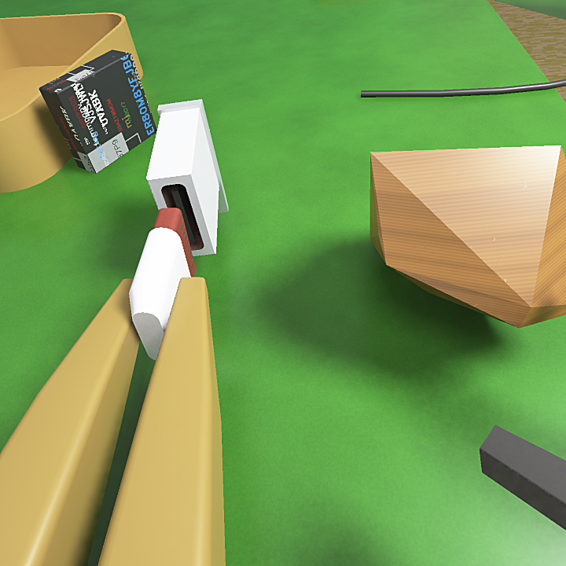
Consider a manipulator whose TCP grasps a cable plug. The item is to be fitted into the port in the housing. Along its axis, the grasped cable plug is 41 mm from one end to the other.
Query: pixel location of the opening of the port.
[183, 219]
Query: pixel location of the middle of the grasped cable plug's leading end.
[178, 241]
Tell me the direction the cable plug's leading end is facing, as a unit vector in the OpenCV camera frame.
[0.01, -0.72, 0.69]
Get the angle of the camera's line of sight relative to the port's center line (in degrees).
40
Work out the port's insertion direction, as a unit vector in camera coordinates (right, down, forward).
[-0.07, -0.73, 0.68]
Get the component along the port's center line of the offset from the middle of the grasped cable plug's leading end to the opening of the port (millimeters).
8
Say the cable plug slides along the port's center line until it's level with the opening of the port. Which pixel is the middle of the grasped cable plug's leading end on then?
[180, 227]
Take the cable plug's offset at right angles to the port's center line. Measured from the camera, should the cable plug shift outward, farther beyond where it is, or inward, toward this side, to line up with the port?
Inward
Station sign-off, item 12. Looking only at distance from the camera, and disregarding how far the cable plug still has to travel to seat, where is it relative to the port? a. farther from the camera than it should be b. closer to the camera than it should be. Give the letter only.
a
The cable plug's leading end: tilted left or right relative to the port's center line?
right
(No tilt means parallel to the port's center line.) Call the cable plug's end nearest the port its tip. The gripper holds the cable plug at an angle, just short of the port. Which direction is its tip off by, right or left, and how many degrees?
Right, 5 degrees
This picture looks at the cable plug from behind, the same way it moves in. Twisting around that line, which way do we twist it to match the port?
Counterclockwise.
